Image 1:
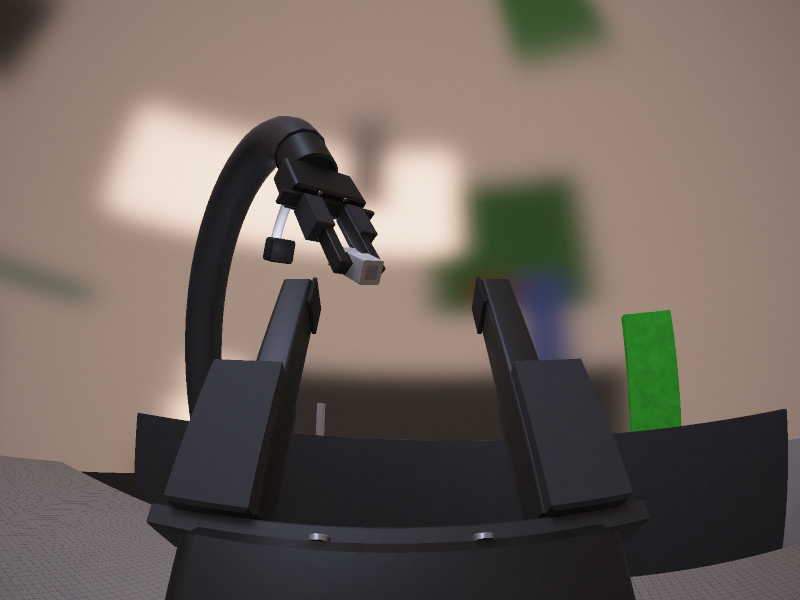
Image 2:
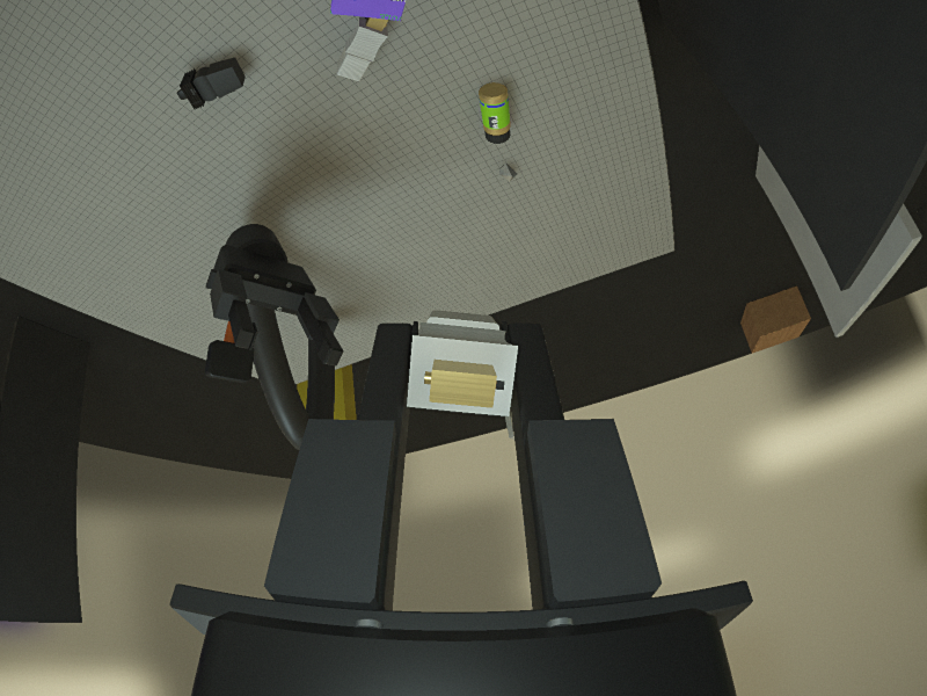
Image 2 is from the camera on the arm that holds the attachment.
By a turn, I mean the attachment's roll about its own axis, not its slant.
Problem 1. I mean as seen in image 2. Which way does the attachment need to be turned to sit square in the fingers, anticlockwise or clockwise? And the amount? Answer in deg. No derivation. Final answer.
5.8 degrees anticlockwise
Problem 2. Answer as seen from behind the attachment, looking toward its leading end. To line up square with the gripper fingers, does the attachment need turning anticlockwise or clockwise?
anticlockwise
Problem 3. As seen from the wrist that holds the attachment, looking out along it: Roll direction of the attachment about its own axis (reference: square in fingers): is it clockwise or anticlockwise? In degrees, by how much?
5.8 degrees clockwise
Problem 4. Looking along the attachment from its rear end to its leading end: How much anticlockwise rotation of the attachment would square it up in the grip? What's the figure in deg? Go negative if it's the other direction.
5.8
